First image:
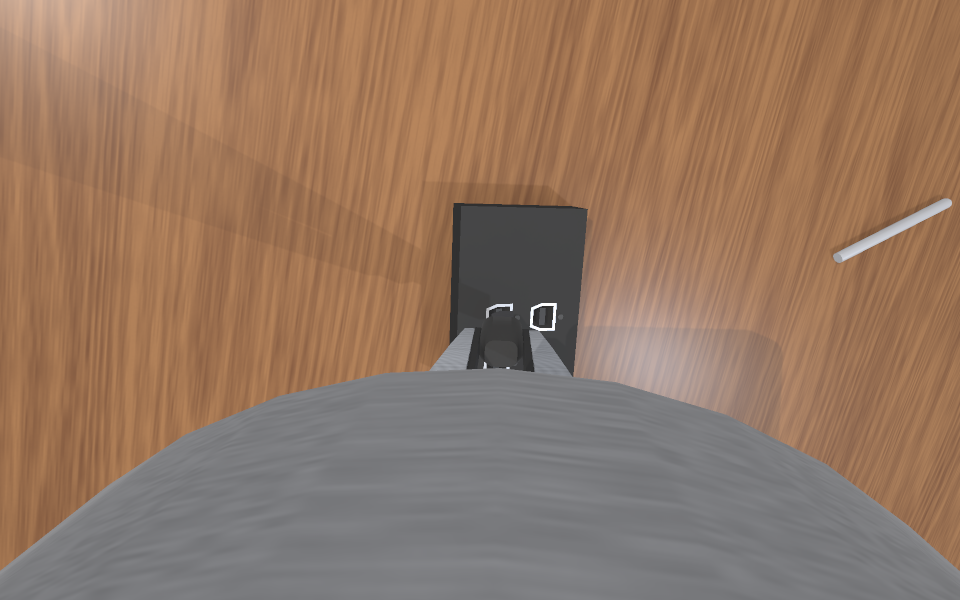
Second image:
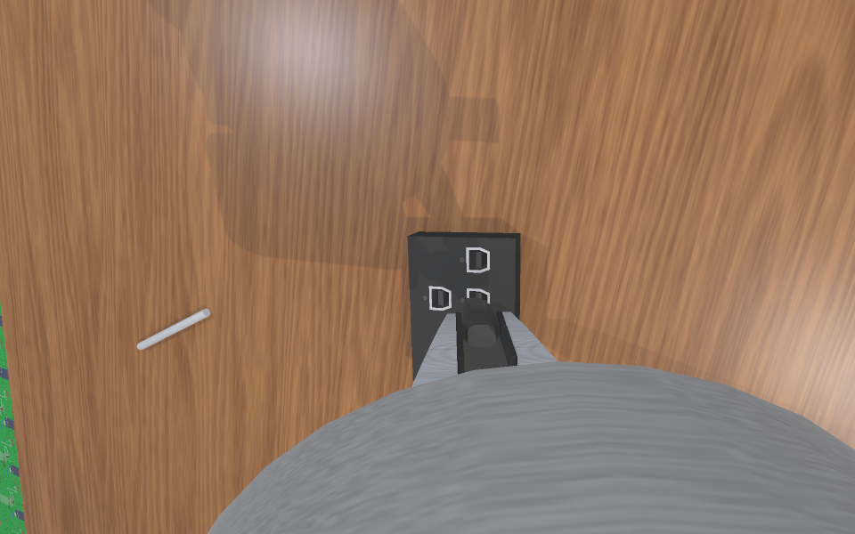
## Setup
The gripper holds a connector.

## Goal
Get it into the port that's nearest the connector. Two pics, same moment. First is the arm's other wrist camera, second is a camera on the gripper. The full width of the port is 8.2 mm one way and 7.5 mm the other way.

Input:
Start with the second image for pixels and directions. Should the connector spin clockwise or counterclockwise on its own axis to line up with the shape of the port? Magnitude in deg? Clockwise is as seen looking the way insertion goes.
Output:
1 deg clockwise

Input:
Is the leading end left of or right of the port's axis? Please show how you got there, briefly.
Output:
Leading end at [476, 307], port at [478, 301]
Gap along the axis ≈ 6.9 mm
Pushed straight in, it lands at [480, 302]
Its miss has a component of 2.2 px right
Scale that way ≈ 2.42 px/mm
Offset = 2.2 / 2.42 = 0.9 mm
Answer: right

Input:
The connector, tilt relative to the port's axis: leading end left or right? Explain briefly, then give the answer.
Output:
Leading end at [476, 307]
30 mm back along its center line: [481, 333]
If it were straight, that would be at [456, 332]
The difference has a component of 24.4 px right
At about 2.93 px/mm, that's 24.4 / 2.93 = 8.3 mm
Its tail end leans asin(8.3 / 30) = 16° that way, so its leading end points left
Answer: left
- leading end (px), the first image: [502, 322]
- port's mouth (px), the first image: [499, 318]
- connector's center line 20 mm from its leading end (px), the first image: [501, 340]
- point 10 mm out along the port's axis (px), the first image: [507, 326]
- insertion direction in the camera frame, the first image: [-0.23, -0.24, 0.94]
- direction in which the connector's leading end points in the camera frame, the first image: [0.05, -0.24, 0.97]
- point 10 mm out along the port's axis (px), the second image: [472, 308]
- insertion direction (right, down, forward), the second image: [0.32, -0.21, 0.92]
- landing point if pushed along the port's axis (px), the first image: [496, 316]

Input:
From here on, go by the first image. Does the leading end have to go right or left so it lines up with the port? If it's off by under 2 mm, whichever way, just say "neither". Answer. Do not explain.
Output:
neither

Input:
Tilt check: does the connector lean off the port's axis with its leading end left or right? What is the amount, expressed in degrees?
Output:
16 deg right

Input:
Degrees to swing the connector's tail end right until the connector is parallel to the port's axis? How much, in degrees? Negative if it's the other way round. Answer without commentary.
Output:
16
